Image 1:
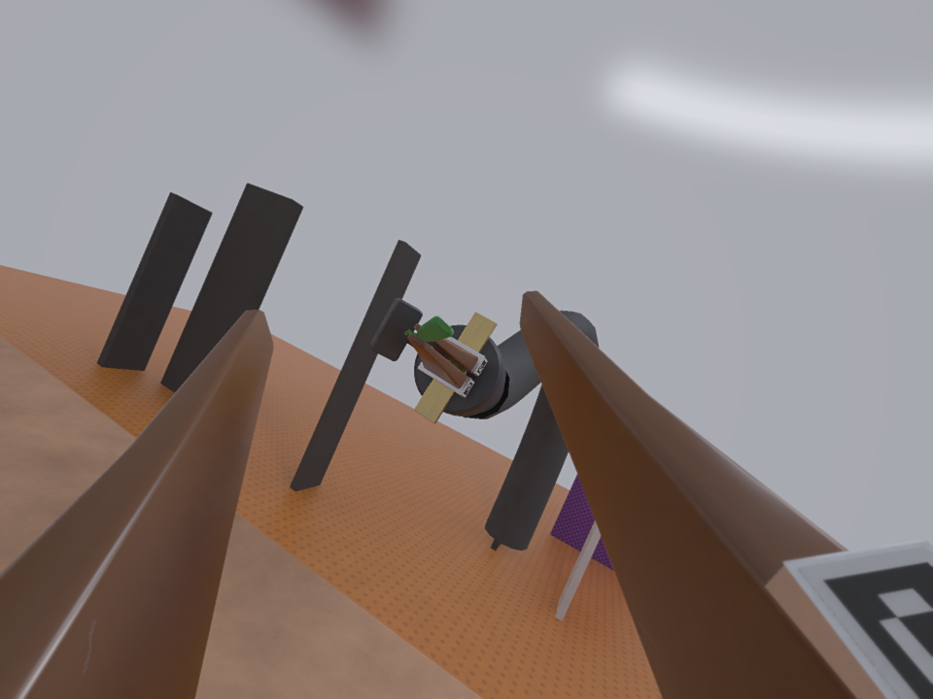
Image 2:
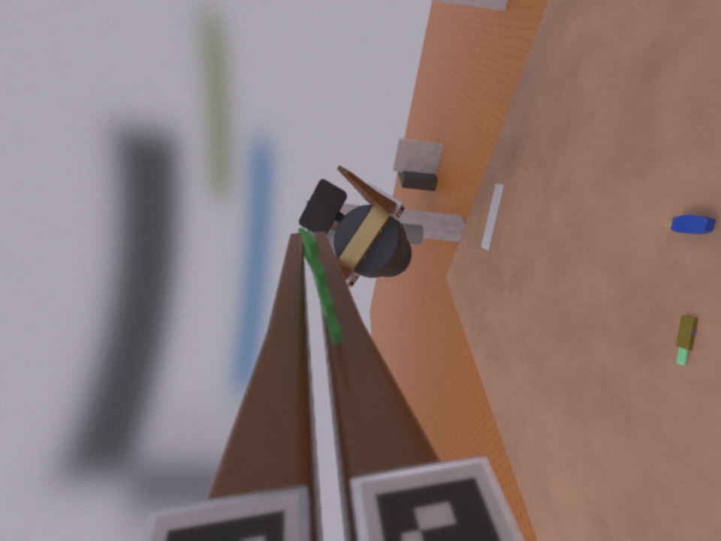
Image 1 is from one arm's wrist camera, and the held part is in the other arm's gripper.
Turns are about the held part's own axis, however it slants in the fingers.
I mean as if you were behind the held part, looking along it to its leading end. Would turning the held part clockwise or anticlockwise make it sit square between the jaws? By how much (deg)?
Clockwise, 10°

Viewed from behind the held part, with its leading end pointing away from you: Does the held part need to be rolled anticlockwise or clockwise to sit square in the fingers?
Clockwise

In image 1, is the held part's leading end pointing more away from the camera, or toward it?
Toward

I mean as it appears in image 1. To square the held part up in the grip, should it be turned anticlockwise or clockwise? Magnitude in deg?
Anticlockwise, 10°

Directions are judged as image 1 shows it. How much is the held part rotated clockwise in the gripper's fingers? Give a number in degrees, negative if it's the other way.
10
